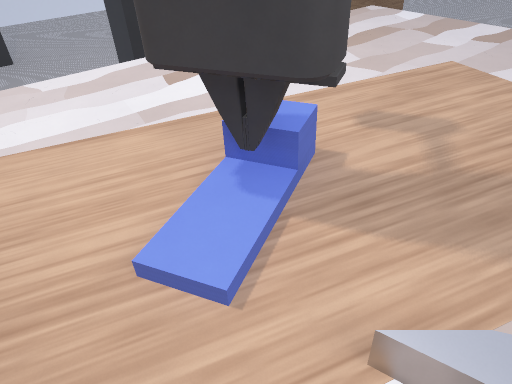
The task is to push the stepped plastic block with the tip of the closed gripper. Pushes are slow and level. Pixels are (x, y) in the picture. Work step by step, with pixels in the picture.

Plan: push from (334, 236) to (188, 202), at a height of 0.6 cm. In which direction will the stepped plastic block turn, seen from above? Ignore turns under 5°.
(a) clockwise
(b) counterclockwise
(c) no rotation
Center of mass: (255, 166)
Looking along the push, its line passes 4.1 cm left of the center of mass.
Pushing on the left turns it clockwise.
Answer: a
